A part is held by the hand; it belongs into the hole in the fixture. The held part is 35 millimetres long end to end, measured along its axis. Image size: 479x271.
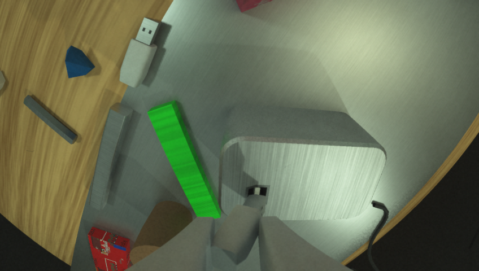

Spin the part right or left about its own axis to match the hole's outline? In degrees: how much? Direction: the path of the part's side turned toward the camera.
Right, 4°
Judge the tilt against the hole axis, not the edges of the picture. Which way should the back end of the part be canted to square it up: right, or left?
It should be canted right.
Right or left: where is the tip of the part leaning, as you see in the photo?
right
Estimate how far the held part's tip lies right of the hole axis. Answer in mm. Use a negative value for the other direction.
0
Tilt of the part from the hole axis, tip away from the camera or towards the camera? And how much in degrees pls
Away, 8°
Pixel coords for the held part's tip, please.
(257, 202)
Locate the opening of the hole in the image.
(256, 194)
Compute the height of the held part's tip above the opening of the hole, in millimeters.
4 mm
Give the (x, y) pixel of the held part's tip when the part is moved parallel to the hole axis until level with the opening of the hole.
(256, 196)
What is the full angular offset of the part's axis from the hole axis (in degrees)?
22°
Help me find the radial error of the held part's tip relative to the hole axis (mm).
1 mm
